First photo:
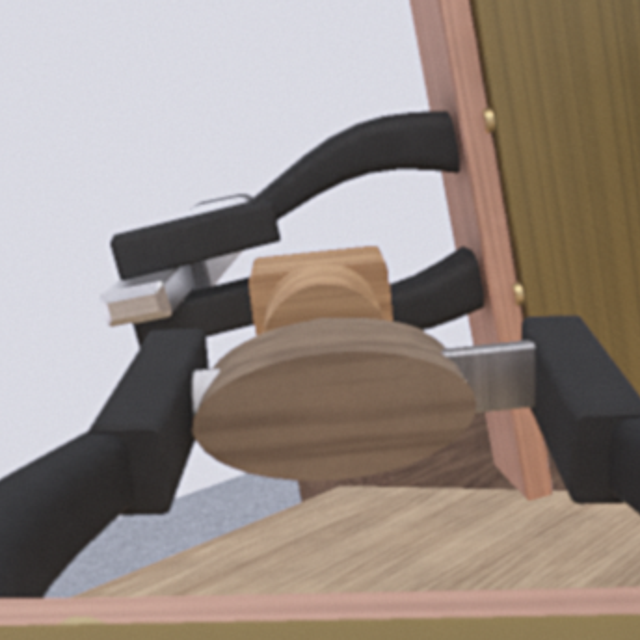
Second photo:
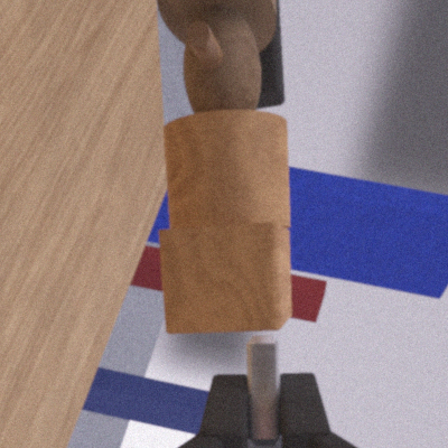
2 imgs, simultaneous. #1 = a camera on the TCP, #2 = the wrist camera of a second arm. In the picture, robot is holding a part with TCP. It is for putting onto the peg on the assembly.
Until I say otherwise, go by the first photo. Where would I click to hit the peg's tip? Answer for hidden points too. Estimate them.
(132, 307)
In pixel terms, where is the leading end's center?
(320, 295)
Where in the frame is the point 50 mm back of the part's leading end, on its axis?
(331, 395)
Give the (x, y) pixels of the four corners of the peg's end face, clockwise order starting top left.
(103, 301), (156, 290), (162, 312), (109, 323)
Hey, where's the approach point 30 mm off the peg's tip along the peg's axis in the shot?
(75, 359)
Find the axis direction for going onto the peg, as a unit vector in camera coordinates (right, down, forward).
[0.11, -0.29, 0.95]
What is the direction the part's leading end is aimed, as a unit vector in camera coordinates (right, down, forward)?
[-0.01, -0.28, 0.96]
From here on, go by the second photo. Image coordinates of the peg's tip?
(262, 335)
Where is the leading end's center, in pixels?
(234, 324)
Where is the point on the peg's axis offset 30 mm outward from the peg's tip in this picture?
(259, 191)
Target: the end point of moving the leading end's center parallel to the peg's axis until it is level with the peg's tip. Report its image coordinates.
(235, 334)
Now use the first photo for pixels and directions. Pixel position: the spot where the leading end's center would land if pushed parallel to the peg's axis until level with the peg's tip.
(321, 293)
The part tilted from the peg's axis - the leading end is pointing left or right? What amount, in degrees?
left, 7.1°
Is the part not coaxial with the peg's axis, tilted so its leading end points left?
yes
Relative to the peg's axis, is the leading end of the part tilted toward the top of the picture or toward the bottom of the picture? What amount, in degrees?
down, 0.5°
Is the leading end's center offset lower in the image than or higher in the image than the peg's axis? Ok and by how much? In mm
higher, 3.4 mm
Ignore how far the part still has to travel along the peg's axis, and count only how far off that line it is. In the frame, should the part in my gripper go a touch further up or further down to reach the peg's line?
down
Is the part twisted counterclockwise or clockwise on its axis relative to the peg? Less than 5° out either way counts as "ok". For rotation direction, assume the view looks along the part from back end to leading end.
clockwise
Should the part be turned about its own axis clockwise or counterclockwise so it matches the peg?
counterclockwise
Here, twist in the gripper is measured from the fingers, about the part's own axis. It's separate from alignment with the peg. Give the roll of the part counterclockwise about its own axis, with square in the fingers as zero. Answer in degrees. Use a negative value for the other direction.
2.9
